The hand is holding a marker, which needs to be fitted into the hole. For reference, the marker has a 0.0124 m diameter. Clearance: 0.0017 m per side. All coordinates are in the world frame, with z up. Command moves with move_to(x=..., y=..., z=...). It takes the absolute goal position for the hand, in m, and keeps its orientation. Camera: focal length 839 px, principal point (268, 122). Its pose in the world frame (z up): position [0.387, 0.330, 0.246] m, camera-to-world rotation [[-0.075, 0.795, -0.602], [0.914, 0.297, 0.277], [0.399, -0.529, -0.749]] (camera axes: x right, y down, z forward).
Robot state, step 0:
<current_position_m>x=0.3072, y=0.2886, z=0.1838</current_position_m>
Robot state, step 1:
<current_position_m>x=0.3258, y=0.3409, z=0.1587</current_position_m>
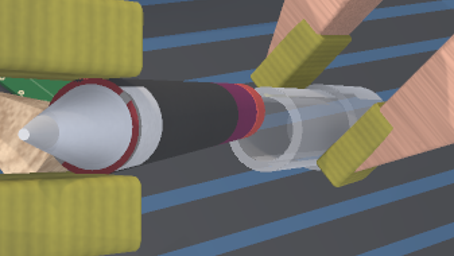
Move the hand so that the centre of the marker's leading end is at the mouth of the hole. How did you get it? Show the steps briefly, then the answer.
Now at x=0.3258, y=0.3409, z=0.1587
Move by x=-0.0054, y=0.0102, z=-0.0104
x: 0.3258 - 0.0054 = 0.3204
y: 0.3409 + 0.0102 = 0.3511
z: 0.1587 - 0.0104 = 0.1483
Answer: move_to(x=0.3204, y=0.3511, z=0.1483)
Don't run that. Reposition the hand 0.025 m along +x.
move_to(x=0.3508, y=0.3409, z=0.1587)
